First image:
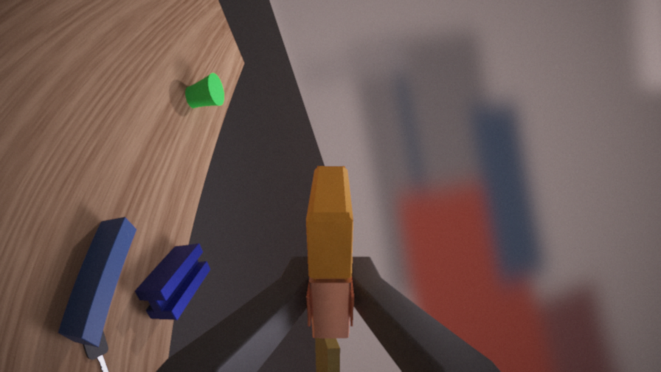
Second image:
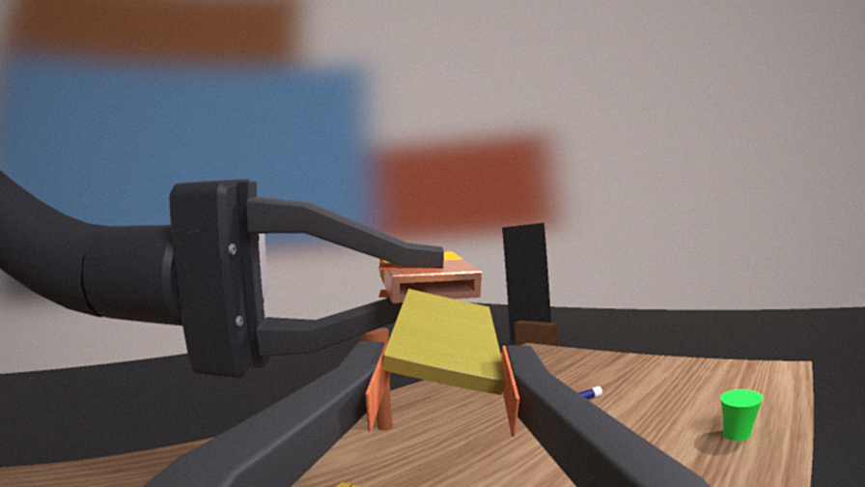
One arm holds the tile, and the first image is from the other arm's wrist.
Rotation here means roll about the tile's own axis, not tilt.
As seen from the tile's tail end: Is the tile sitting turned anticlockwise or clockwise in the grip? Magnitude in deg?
12 degrees clockwise
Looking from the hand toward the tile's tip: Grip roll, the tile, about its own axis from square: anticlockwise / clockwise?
clockwise
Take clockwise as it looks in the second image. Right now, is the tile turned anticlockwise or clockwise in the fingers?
clockwise
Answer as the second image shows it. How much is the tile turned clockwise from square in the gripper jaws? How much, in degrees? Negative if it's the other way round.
12
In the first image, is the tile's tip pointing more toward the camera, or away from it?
toward
